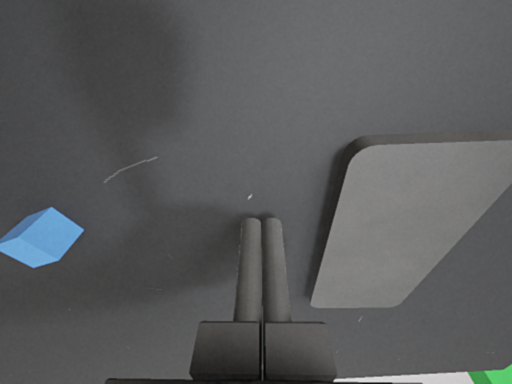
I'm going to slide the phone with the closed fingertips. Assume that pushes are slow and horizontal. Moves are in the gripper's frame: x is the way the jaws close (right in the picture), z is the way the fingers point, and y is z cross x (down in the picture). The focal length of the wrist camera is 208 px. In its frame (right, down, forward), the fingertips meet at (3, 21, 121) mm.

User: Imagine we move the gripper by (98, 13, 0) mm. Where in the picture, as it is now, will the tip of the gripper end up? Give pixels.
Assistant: (423, 241)

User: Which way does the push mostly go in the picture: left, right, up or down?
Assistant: right

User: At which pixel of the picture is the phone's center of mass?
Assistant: (379, 250)

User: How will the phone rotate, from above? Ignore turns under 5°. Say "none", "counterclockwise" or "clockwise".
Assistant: clockwise

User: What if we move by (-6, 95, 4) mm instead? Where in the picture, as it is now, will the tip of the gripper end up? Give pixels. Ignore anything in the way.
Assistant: (254, 295)
